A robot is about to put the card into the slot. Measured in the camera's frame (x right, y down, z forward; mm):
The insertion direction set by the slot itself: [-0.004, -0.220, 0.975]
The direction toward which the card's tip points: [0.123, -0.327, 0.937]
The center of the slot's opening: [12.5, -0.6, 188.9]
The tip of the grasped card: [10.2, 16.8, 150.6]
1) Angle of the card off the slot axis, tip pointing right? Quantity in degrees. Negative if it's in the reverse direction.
7
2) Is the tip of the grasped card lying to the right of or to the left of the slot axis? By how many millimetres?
Left, 3 mm
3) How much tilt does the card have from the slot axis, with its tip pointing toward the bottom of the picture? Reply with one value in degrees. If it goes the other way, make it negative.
-6
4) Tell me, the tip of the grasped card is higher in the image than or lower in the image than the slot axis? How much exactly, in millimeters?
Lower, 9 mm
